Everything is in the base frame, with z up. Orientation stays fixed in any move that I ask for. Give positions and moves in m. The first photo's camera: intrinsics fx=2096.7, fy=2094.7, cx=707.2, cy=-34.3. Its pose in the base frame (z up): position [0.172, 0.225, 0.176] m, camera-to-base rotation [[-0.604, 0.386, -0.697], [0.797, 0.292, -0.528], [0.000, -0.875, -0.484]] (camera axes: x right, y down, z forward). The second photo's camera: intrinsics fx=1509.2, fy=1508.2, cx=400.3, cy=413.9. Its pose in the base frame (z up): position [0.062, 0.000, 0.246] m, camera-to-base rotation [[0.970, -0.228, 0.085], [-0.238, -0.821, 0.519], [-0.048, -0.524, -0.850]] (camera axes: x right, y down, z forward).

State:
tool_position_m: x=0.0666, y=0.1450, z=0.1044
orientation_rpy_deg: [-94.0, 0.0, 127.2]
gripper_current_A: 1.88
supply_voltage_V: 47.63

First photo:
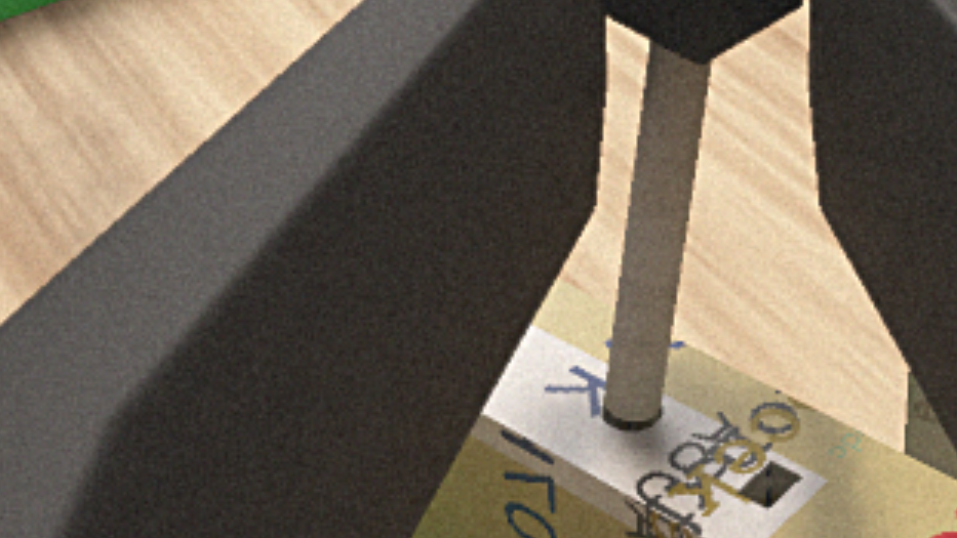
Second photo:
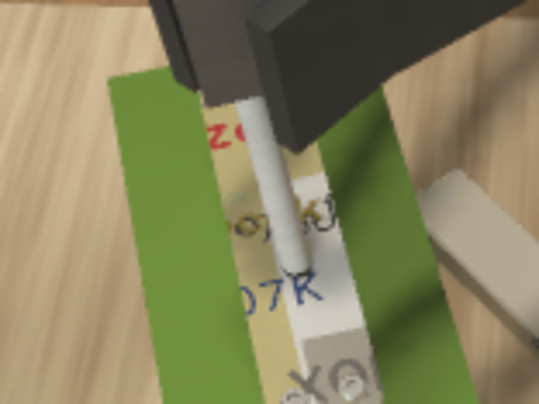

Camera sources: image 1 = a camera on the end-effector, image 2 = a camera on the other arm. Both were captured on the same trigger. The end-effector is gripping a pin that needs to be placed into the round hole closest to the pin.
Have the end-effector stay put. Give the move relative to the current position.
x=0.0000, y=0.0000, z=0.0000
